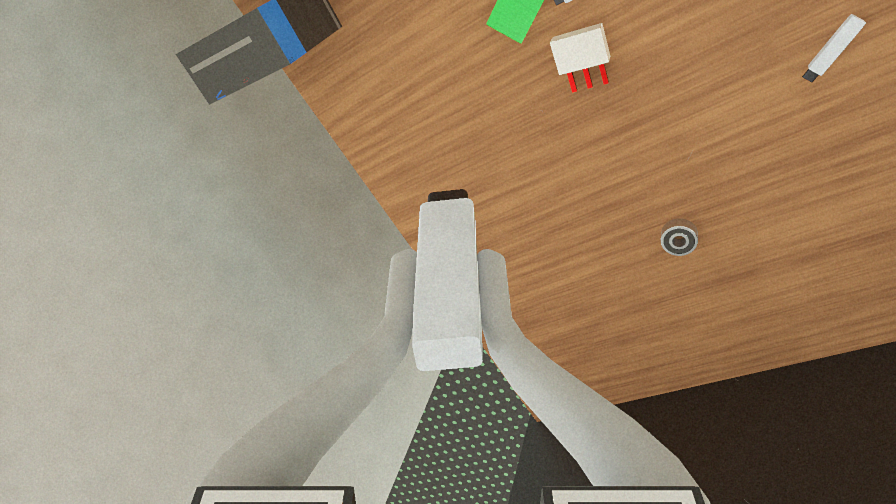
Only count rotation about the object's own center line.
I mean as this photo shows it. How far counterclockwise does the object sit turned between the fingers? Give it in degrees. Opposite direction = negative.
7

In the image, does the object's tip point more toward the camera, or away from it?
Away
